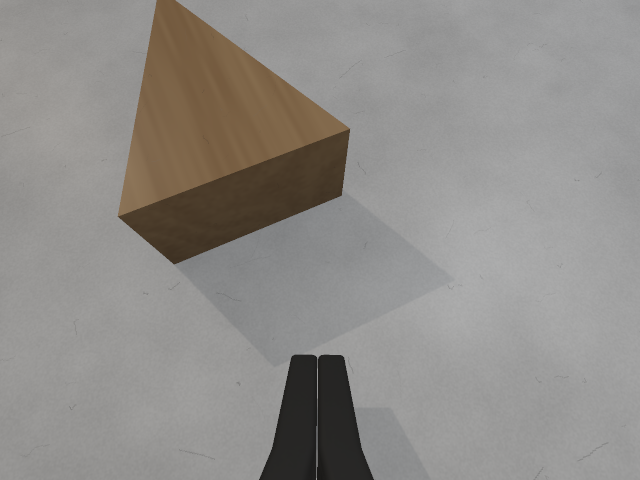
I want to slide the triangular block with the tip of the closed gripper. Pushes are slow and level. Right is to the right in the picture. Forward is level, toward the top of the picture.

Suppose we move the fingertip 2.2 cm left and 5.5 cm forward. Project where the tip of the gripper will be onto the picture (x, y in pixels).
(250, 195)

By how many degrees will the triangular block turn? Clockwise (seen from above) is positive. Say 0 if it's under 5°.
0

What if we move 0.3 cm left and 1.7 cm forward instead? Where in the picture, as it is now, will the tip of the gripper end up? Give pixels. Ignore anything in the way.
(305, 314)

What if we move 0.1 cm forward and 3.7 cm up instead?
(317, 365)

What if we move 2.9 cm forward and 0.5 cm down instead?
(317, 279)
